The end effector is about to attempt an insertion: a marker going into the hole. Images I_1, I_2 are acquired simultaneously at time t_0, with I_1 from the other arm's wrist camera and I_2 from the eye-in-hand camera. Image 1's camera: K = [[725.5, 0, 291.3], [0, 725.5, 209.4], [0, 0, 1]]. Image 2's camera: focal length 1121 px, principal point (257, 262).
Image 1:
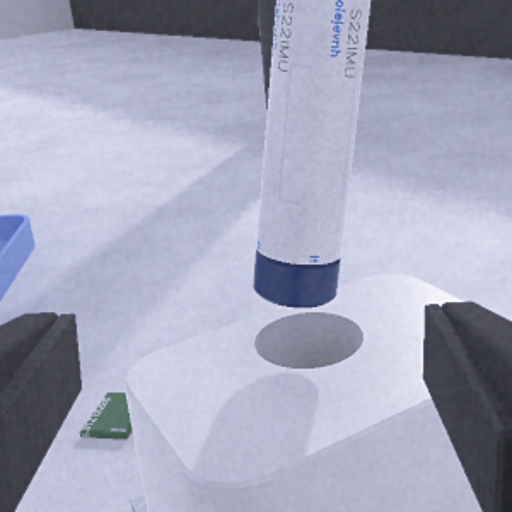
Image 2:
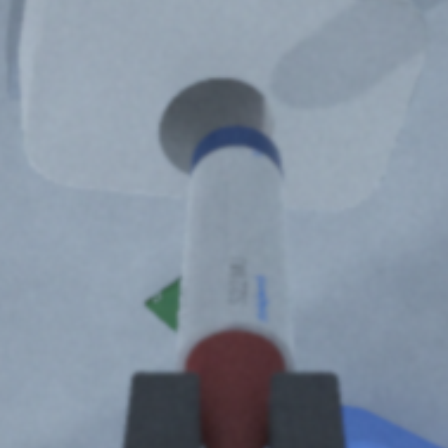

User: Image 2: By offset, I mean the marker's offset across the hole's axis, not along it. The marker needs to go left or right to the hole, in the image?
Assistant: Left
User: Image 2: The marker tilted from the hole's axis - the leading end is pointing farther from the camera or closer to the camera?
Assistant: Farther
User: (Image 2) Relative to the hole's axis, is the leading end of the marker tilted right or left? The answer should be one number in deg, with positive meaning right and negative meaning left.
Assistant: 9
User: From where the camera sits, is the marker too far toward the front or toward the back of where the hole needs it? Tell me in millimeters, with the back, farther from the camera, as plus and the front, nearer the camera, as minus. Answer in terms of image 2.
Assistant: +1.7 mm
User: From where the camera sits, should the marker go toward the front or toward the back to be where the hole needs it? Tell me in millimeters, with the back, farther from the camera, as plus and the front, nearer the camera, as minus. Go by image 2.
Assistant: -1.7 mm
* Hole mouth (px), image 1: (308, 338)
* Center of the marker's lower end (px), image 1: (294, 293)
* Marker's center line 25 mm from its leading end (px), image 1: (305, 180)
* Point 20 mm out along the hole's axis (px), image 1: (302, 256)
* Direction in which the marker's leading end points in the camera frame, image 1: [-0.09, 0.96, 0.27]
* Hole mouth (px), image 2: (216, 129)
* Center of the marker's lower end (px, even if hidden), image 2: (236, 163)
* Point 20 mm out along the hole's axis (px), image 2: (233, 182)
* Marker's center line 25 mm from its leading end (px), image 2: (236, 231)
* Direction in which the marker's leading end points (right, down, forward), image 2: [-0.01, -0.56, 0.83]
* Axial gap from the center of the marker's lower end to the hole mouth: 11.7 mm
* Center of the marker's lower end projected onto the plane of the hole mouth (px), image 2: (226, 133)
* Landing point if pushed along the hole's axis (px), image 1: (298, 340)
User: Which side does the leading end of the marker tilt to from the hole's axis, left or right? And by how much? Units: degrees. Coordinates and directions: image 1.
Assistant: 10° left
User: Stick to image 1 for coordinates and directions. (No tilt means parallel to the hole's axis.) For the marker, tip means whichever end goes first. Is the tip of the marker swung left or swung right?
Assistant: It's swung left.
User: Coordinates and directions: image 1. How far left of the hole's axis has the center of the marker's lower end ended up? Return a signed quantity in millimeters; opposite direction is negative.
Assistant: 2.3
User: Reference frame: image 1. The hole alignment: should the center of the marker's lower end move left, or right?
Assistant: Right
